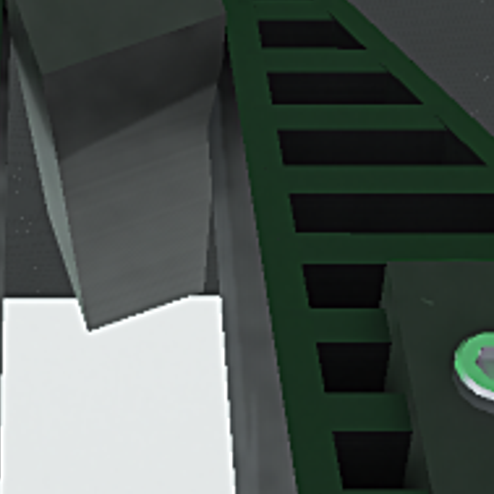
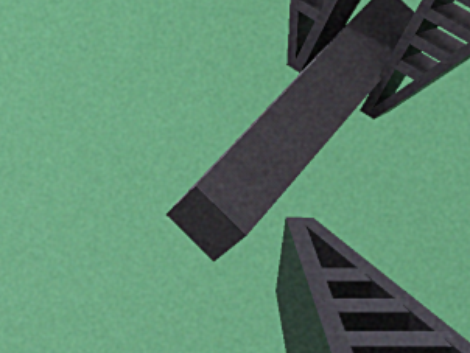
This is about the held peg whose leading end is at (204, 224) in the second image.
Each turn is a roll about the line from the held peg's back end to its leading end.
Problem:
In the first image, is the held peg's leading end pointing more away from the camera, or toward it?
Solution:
away

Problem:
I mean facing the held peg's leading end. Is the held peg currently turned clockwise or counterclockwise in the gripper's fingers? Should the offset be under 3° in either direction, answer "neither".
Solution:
clockwise

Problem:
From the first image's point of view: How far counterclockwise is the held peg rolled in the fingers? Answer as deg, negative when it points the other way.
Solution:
19

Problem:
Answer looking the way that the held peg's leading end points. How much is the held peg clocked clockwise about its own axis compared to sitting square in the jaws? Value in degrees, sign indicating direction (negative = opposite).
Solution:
-19
